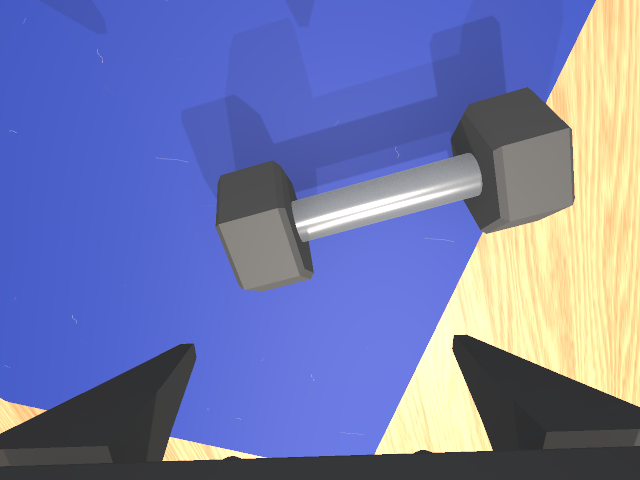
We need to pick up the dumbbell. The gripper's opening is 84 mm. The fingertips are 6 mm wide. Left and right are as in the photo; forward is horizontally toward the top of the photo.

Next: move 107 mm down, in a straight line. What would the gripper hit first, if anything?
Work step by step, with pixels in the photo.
Path of the gripper's tip: (324, 346) to (320, 235)
Height above the table: 133 mm to 26 mm
After 70 mm, a finger hits the dumbbell at (235, 268).
Answer: The dumbbell

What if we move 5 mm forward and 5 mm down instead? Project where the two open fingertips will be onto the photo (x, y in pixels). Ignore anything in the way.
(197, 328) and (449, 320)

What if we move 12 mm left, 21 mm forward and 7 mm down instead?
(157, 283) and (415, 274)

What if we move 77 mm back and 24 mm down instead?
(230, 457) and (413, 452)

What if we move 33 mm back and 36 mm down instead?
(228, 361) and (415, 355)

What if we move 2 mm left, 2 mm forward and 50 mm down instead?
(223, 277) and (410, 271)

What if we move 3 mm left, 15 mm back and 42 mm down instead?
(221, 319) and (409, 313)
